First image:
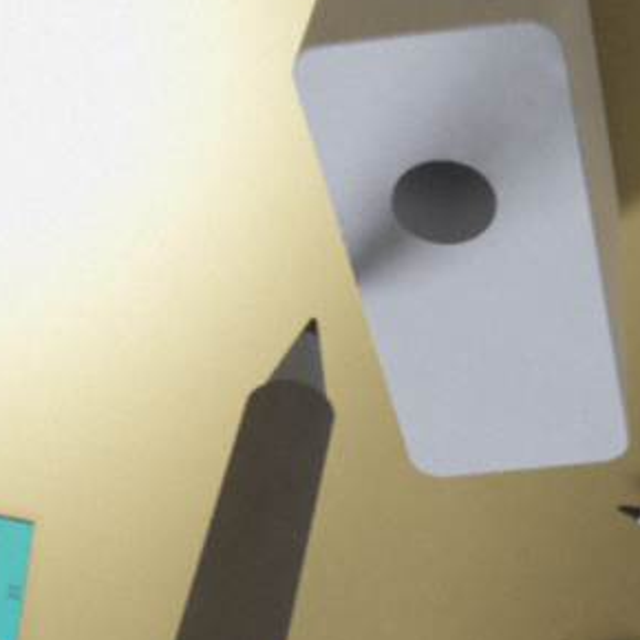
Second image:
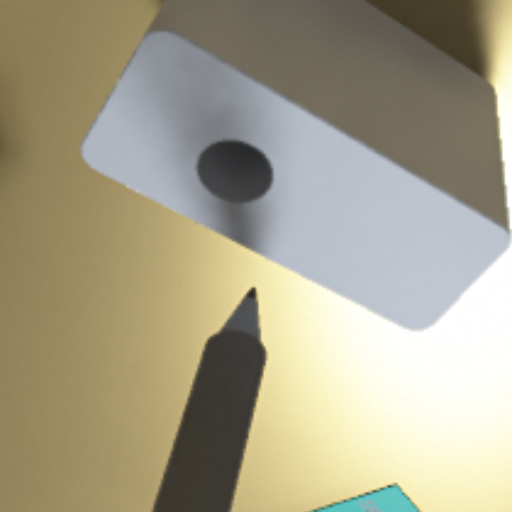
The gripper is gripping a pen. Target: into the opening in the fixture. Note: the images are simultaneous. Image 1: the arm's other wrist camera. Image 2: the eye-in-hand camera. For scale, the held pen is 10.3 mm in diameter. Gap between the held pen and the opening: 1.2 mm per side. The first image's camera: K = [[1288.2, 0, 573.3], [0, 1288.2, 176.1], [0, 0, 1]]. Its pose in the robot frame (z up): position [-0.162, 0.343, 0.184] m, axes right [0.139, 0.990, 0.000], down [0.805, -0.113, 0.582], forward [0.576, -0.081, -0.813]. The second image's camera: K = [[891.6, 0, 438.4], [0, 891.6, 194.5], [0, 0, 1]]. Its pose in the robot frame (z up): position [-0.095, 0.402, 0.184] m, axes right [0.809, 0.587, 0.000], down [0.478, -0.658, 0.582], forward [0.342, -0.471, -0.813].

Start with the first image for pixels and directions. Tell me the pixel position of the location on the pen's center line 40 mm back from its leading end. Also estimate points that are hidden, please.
(245, 586)

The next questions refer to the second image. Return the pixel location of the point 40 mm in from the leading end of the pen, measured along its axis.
(202, 474)

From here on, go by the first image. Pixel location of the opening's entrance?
(444, 203)

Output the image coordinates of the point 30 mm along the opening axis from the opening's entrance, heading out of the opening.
(419, 384)

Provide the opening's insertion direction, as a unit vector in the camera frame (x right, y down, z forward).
[0.00, -0.58, 0.81]

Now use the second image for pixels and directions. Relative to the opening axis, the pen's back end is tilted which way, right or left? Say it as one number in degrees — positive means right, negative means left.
-1

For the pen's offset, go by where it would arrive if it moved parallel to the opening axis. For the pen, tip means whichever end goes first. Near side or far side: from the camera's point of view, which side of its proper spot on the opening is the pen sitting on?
Far side

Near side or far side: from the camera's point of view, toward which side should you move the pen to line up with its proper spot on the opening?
Near side

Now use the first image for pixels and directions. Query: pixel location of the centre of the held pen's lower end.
(313, 320)

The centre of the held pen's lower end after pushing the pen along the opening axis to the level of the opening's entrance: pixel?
(315, 312)

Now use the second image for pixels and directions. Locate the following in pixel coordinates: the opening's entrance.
(235, 172)

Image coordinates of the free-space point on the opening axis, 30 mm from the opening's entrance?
(194, 294)

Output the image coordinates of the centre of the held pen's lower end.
(253, 288)

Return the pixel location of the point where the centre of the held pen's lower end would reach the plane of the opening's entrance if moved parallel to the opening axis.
(254, 283)

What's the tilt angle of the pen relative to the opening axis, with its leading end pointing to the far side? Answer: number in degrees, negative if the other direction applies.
0

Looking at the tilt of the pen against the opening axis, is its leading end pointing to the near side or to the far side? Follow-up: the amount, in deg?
0°
